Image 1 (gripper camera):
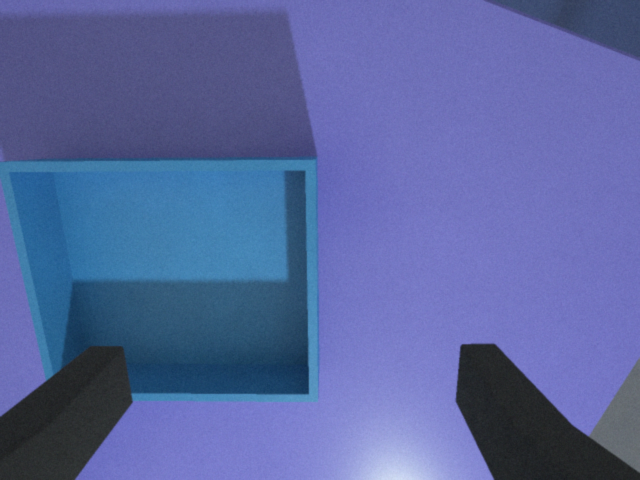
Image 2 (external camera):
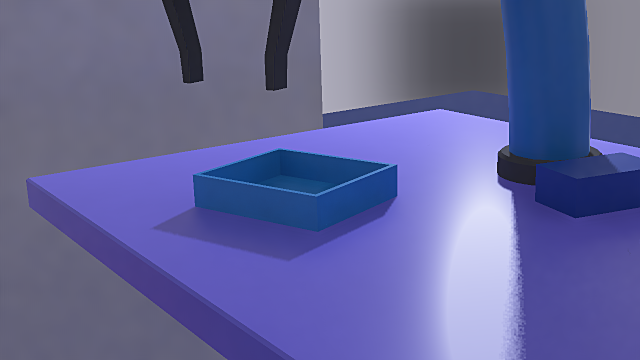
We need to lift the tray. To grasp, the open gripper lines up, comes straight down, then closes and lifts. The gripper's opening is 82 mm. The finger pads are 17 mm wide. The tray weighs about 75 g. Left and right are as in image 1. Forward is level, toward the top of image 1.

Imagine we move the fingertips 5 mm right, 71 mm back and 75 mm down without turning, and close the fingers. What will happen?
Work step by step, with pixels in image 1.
Open fingertips: (235, 408) and (402, 408)
Their height above the table: 17 mm
Way in: clear.
Between the pads: nothing. They close 3 mm to the side of it.
Answer: The fingers miss it, and close on air.

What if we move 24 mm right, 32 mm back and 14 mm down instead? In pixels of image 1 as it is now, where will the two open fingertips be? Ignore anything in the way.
(242, 439) and (512, 439)

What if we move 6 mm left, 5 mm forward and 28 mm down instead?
(152, 309) and (410, 307)

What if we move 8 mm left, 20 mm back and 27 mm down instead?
(154, 378) and (400, 378)
